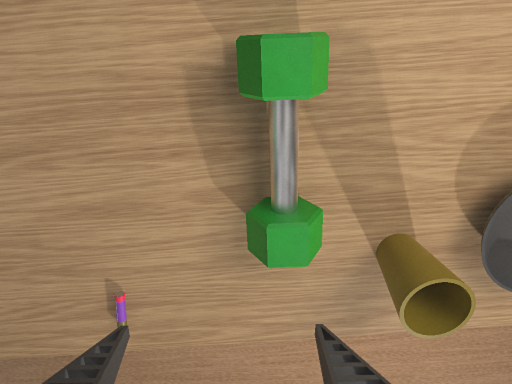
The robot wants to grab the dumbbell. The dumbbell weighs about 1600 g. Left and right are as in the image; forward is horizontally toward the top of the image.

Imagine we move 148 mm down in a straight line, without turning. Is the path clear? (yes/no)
yes
